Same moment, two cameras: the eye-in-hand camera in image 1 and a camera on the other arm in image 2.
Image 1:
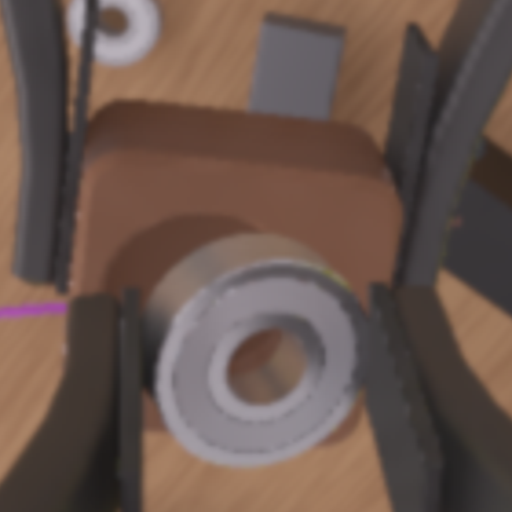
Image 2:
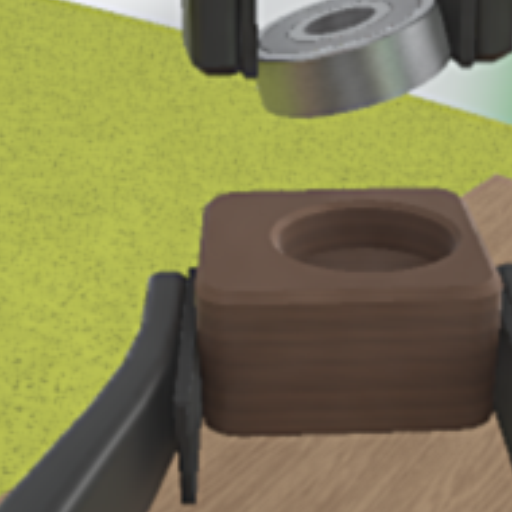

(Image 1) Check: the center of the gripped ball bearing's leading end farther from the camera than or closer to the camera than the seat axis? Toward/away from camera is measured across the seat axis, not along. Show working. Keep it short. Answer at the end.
Image 1: leading end at [242, 337], seat at [201, 307]
Image 2: leading end at [355, 75], seat at [366, 233]
Let g be the gap along the axis, d the offset away from image 1's camera, and s the offset to the right in image 1
s ≈ 4.7 mm
In image 1 it looks 3.9 mm out along the axis: 0.45 g + 0.89 d - 0.02 s = 3.9
In image 2 it looks 21.2 mm out along the axis: 0.93 g + 0.36 d - 0.12 s = 21.2
Solving: g = 26.9 mm, d = -9.1 mm
So: closer

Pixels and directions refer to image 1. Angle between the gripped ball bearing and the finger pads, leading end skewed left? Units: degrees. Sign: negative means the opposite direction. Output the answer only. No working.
16

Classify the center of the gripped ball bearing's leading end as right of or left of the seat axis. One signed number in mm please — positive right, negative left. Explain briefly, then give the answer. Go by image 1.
Leading end at [242, 337], seat at [201, 307]
Gap along the axis ≈ 27.0 mm
Pushed straight in, it lands at [230, 242]
Its miss has a component of 35.2 px right
Scale that way ≈ 7.48 px/mm
Offset = 35.2 / 7.48 = 4.7 mm
So: 4.7

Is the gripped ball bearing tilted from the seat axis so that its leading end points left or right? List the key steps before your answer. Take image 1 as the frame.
Leading end at [242, 337]
10 mm back along its center line: [272, 375]
If it were straight, that would be at [247, 378]
The difference has a component of 24.4 px right
At about 8.9 px/mm, that's 24.4 / 8.9 = 2.7 mm
Its tail end leans asin(2.7 / 10) = 16° that way, so its leading end points left
So: left
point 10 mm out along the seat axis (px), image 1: [204, 341]
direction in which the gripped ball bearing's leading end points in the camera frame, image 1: [-0.28, -0.44, 0.85]
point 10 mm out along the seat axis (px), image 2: [366, 170]
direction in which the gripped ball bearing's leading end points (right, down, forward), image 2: [0.29, 0.83, 0.48]
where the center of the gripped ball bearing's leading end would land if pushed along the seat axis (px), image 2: [354, 260]

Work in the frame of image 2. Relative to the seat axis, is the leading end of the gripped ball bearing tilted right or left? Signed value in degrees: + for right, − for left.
15
